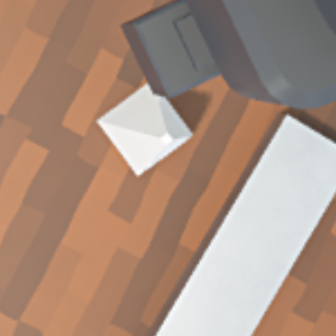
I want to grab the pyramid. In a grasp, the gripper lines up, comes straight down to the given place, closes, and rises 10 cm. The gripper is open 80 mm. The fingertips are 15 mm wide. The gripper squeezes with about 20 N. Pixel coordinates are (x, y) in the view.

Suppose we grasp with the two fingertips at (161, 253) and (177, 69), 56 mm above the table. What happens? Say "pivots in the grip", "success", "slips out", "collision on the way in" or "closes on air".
success
